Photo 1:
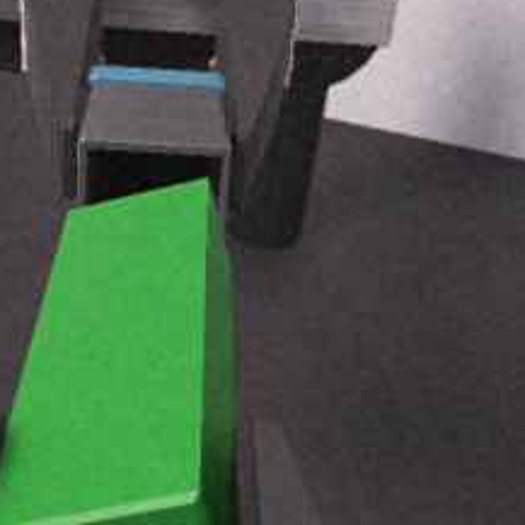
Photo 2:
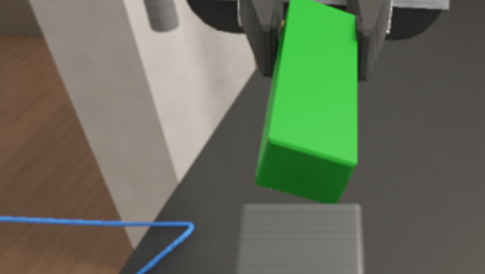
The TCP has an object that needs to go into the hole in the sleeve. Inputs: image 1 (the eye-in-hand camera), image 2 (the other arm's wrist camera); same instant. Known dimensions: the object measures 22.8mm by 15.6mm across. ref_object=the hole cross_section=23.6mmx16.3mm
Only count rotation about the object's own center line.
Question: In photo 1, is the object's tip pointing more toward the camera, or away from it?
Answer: Away

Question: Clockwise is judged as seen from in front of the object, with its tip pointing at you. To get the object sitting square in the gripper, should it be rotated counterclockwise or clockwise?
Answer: Counterclockwise
